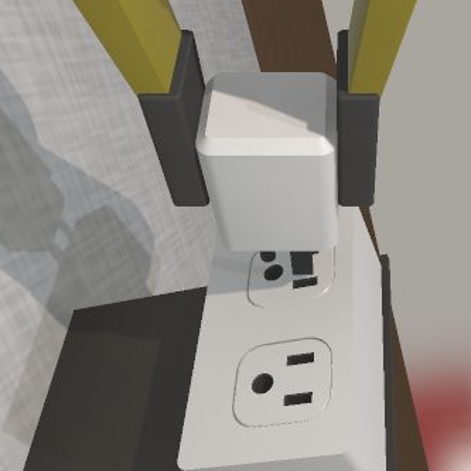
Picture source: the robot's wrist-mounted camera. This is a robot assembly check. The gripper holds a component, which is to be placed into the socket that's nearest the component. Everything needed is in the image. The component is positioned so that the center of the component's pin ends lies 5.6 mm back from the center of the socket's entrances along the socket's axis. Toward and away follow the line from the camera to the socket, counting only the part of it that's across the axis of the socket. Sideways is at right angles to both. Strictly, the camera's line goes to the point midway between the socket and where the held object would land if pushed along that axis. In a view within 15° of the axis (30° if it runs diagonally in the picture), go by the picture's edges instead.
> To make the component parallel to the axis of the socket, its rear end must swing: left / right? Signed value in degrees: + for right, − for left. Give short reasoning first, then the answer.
Tip at (287,257)
50 mm back along its center line: (271,131)
If it were straight, that would be at (216,130)
The difference has a component of 46.7 px right
At about 4.07 px/mm, that's 46.7 / 4.07 = 11.5 mm
Its rear end leans asin(11.5 / 50) = 13° that way, so its tip points left
So: -13
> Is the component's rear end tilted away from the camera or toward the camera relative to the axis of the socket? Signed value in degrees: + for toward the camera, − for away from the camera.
10
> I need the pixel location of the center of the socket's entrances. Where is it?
(290,269)
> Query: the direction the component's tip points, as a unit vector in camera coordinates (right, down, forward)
[0.00, 0.53, 0.85]
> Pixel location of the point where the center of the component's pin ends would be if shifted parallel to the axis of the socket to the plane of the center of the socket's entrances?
(293,268)
